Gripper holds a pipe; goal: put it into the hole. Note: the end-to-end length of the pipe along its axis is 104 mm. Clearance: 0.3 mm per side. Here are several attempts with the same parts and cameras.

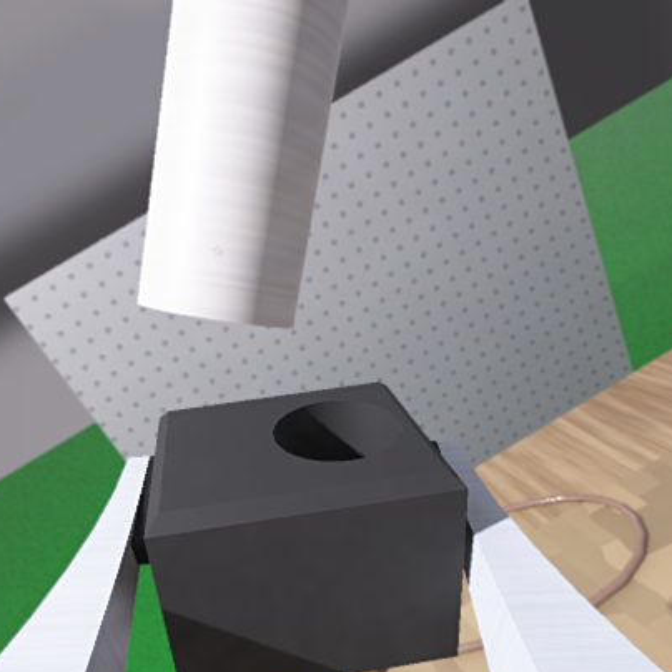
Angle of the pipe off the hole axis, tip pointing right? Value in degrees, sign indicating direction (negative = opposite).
-15
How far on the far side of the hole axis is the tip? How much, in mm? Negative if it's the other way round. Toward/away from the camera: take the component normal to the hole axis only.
-10
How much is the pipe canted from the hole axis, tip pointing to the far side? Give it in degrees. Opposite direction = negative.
-14
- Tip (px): (217, 315)
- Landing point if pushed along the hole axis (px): (238, 469)

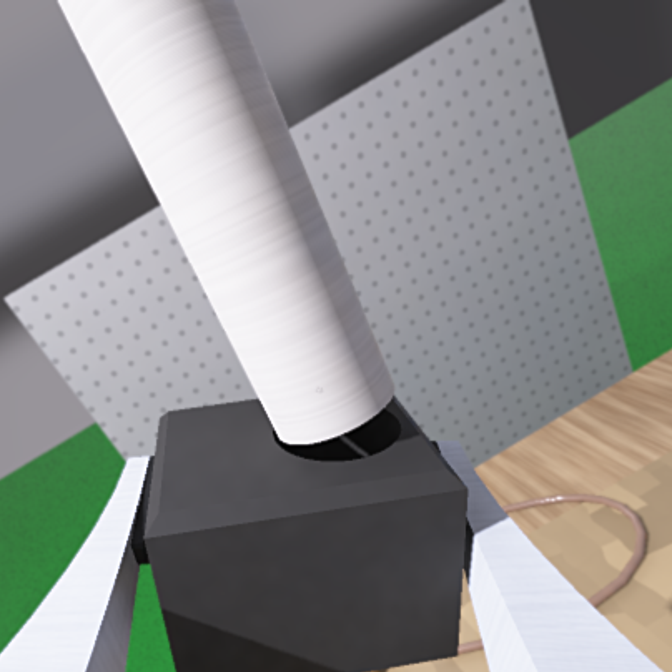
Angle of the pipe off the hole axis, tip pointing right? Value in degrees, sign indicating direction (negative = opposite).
20
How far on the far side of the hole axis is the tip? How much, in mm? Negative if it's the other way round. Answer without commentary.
0
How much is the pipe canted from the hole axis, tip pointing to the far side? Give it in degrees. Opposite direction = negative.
-3
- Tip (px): (334, 408)
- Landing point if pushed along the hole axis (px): (335, 428)

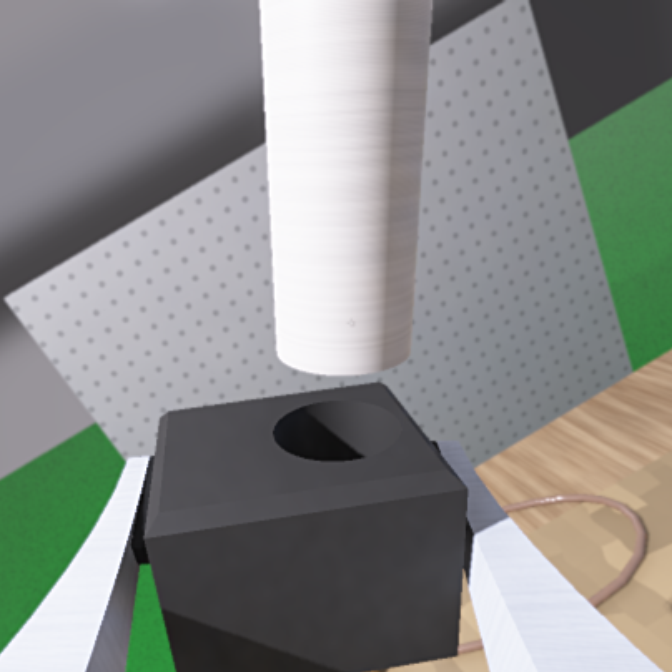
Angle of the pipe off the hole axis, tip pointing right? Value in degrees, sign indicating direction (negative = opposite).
-3
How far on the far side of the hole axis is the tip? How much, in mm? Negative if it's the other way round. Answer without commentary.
0
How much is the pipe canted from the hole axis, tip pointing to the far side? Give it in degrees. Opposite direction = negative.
1
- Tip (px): (343, 349)
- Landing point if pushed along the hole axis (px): (346, 426)

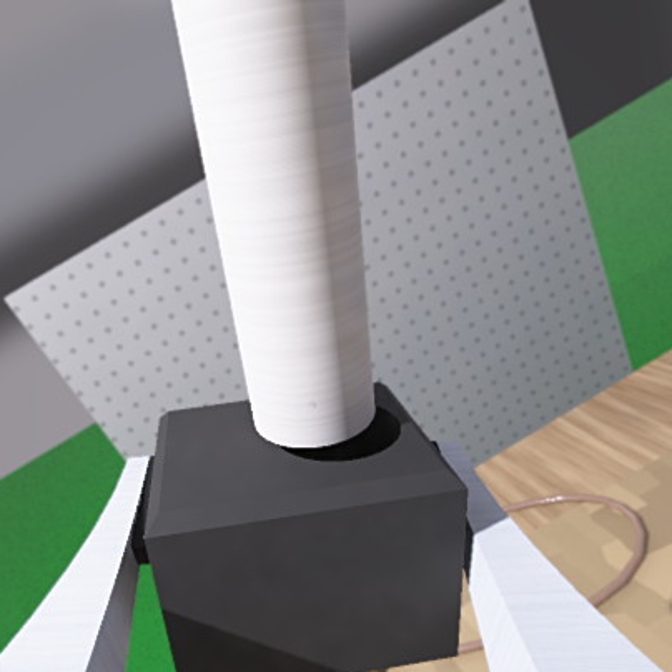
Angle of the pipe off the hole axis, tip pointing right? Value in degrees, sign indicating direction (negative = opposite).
3
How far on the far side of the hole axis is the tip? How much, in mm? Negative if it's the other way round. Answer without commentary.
3
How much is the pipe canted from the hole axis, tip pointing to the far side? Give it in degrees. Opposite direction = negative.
4
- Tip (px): (314, 413)
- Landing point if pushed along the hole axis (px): (314, 420)

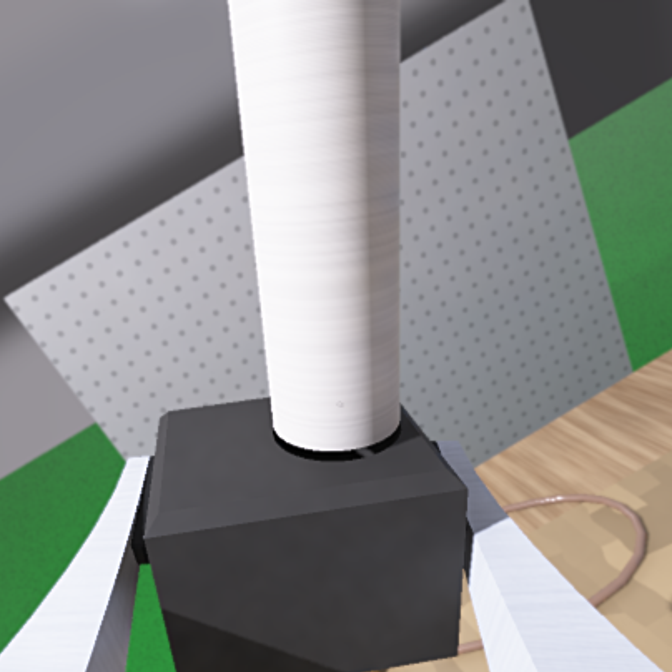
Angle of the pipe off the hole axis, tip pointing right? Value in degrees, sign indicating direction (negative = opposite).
0
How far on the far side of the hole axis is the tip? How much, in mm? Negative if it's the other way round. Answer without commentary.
0
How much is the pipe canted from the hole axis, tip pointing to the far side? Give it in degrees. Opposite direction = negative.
0
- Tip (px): (335, 418)
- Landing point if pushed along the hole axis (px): (336, 428)

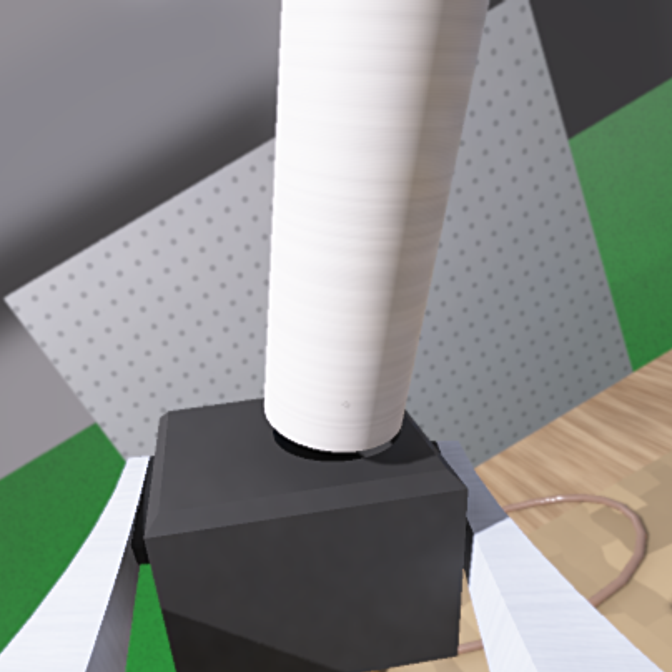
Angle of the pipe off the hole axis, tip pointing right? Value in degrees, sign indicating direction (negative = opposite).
-9
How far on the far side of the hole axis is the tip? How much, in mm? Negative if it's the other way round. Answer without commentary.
-7
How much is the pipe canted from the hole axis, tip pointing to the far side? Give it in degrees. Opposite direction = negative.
7
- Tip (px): (333, 409)
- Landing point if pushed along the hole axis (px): (335, 449)
